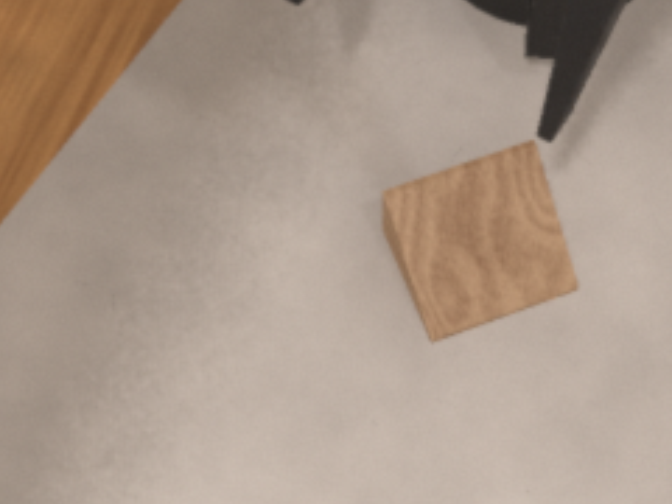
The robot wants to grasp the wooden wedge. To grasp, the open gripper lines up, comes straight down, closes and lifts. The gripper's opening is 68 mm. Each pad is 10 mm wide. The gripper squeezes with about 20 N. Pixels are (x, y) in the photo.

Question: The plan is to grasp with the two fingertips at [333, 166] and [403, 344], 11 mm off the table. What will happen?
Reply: The fingers miss it, and close on air.
